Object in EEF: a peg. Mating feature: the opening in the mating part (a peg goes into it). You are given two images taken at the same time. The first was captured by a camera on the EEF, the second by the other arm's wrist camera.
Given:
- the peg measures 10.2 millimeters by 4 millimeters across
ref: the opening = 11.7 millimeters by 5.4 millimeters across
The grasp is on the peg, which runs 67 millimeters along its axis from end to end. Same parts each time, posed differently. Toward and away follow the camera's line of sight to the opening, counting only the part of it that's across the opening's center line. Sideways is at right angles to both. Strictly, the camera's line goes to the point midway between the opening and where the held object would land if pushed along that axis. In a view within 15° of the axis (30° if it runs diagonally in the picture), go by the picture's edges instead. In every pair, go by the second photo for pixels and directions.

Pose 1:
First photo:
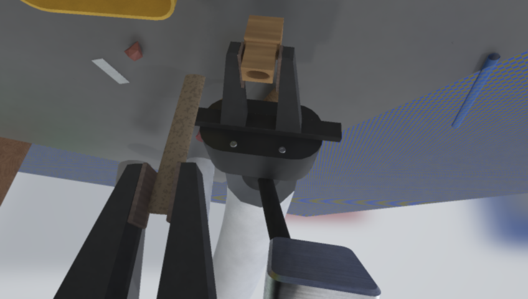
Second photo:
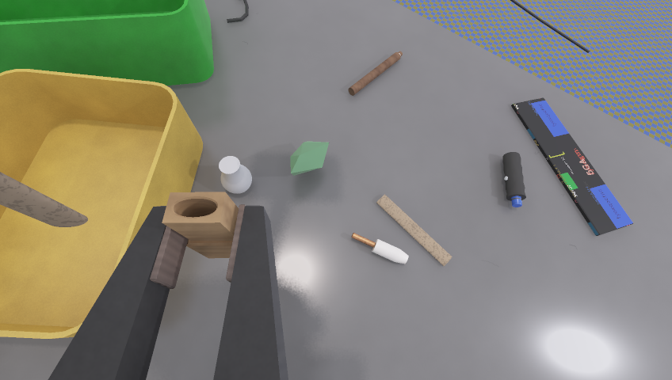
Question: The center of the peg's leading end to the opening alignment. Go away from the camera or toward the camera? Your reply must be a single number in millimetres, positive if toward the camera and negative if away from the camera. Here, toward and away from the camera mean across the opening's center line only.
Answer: +26

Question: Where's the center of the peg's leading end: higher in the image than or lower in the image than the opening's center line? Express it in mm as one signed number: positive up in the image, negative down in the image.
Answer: -18

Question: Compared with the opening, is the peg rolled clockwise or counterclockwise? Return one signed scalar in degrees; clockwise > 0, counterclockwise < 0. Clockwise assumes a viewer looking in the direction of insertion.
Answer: 0.0
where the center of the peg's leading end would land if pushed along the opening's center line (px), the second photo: [70, 221]

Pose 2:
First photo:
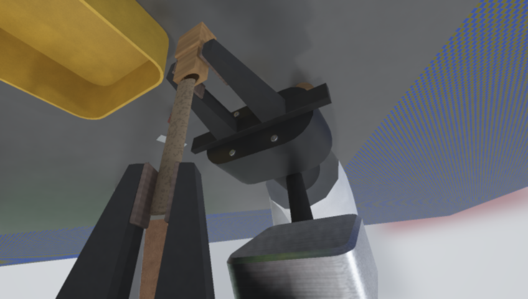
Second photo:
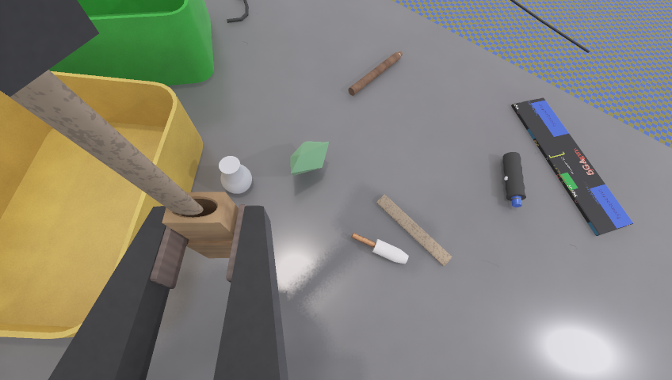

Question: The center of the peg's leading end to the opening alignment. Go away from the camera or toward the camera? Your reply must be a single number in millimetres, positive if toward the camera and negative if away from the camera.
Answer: +2

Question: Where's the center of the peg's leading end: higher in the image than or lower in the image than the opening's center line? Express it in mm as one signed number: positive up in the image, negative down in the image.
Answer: -2

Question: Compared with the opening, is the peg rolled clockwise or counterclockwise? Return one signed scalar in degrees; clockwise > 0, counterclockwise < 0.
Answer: +10.5
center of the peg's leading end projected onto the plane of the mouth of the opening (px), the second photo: [185, 207]

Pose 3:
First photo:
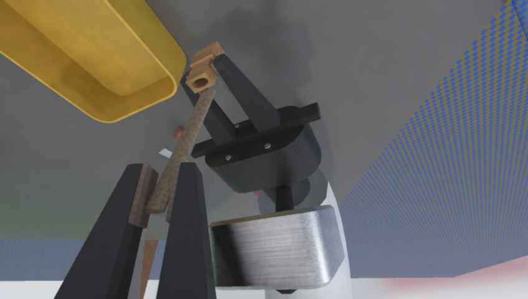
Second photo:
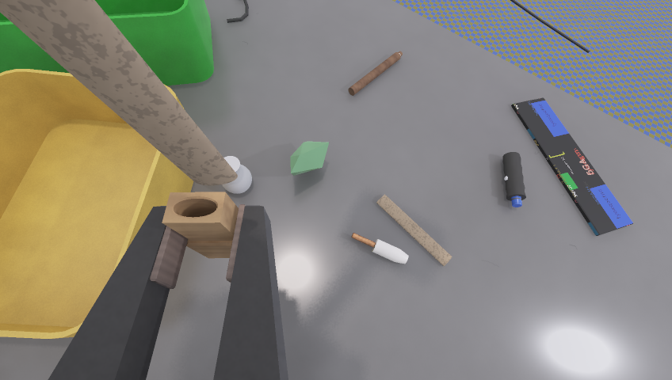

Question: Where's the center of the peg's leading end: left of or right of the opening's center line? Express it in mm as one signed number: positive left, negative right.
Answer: -8

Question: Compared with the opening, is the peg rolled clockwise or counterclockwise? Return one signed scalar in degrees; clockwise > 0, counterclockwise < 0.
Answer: +0.4
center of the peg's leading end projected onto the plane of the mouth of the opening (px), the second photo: [237, 205]

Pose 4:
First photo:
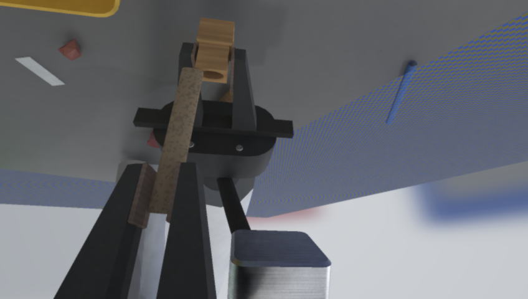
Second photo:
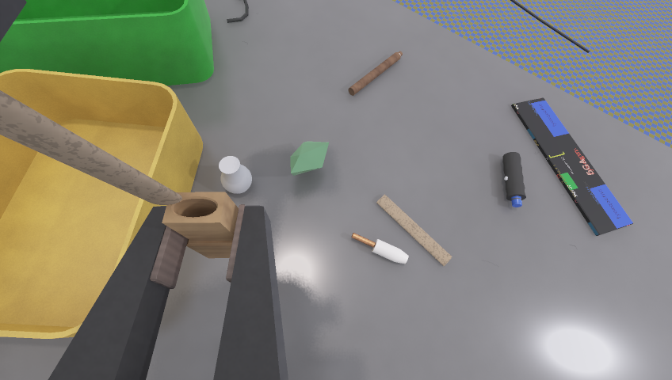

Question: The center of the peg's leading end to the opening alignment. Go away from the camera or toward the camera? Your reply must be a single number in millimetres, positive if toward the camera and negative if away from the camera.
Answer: +8

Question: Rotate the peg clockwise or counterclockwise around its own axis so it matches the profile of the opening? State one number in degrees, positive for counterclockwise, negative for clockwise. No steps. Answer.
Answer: +3.7
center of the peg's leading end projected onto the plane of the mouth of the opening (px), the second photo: [164, 198]

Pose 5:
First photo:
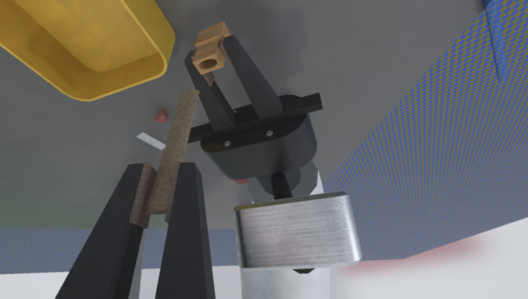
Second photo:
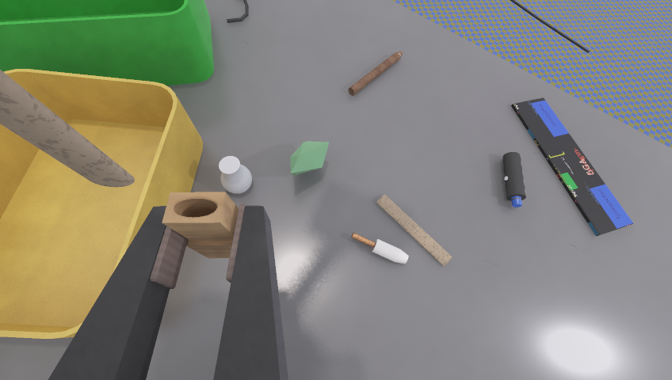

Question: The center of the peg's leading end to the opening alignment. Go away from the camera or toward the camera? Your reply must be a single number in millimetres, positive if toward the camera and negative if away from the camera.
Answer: +6

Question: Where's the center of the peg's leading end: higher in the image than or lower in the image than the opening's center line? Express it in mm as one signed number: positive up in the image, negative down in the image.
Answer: -6

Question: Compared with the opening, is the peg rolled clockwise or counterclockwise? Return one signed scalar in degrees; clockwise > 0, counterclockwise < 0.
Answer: +9.3
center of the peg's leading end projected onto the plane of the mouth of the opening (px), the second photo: [162, 212]

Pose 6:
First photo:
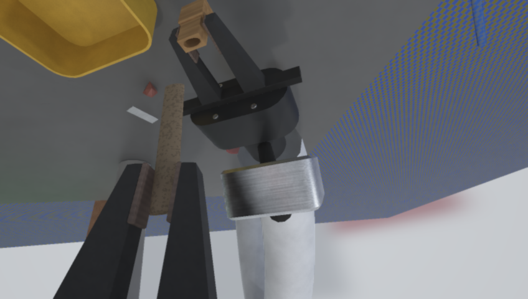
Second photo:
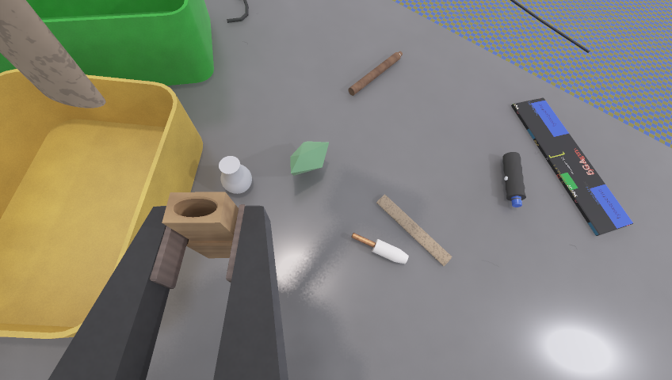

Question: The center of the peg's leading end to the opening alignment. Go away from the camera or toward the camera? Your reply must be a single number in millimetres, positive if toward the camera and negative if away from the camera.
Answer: +4

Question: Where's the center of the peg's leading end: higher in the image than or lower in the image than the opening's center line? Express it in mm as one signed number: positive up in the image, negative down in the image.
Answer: +1

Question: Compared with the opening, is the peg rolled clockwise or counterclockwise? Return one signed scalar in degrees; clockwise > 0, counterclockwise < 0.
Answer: +15.0
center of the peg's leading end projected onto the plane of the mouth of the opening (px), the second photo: [186, 196]
